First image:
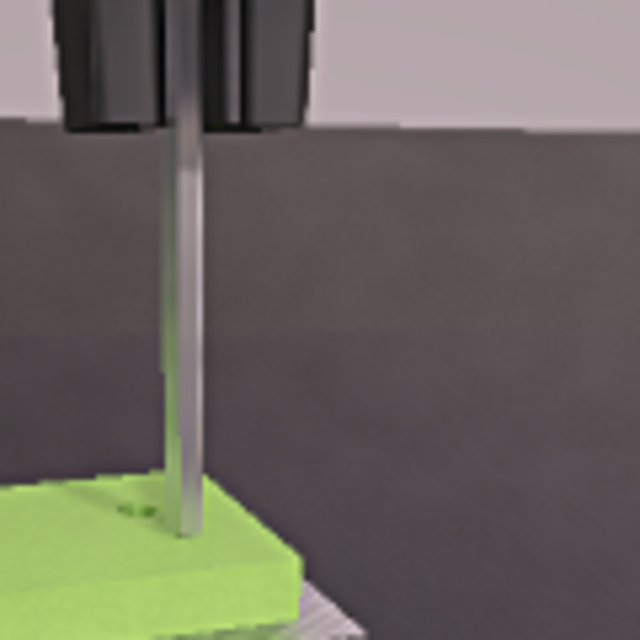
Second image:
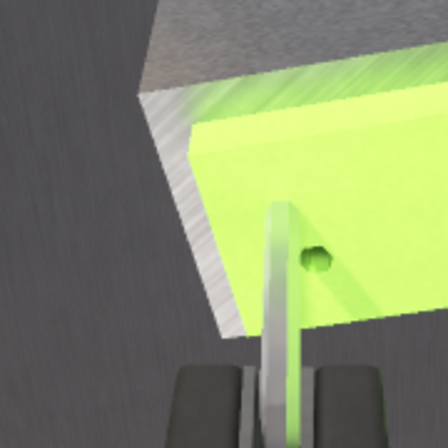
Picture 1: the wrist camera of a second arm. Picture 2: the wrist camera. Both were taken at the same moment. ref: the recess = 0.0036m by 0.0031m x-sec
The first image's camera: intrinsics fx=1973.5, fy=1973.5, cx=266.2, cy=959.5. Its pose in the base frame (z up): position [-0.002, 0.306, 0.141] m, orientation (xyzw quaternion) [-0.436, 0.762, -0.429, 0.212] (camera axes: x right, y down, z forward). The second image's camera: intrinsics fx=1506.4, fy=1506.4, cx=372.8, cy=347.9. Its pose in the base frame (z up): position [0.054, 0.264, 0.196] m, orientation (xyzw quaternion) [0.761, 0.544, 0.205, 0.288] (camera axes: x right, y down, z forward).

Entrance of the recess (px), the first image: (136, 510)
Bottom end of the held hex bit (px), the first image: (184, 531)
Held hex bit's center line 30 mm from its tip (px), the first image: (182, 135)
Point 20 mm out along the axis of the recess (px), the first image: (141, 260)
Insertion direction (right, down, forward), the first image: [-0.05, 0.84, 0.54]
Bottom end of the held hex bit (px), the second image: (282, 212)
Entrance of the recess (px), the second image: (315, 259)
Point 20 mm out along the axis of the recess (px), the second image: (308, 405)
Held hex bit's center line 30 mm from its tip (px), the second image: (279, 436)
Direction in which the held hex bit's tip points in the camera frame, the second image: [-0.04, -0.64, 0.76]
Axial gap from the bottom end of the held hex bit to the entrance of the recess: 0.2 mm
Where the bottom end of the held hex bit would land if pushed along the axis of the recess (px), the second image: (282, 210)
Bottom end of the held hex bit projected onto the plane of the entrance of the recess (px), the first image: (184, 534)
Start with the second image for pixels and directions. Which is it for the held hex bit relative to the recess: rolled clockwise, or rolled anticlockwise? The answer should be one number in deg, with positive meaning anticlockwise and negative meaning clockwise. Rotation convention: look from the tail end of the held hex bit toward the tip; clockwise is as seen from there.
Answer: -3.7
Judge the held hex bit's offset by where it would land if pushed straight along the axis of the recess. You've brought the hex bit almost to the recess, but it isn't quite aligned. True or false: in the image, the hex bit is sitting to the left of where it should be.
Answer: True
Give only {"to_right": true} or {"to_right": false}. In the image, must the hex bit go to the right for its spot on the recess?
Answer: {"to_right": true}
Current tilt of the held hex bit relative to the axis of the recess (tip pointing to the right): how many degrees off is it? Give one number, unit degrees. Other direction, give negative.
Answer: -2.1
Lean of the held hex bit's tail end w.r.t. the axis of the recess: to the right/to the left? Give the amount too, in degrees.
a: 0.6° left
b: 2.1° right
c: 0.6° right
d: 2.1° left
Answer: b
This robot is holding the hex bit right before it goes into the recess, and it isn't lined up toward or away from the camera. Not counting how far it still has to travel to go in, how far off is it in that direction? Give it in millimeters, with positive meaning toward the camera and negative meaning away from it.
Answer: +5.5 mm
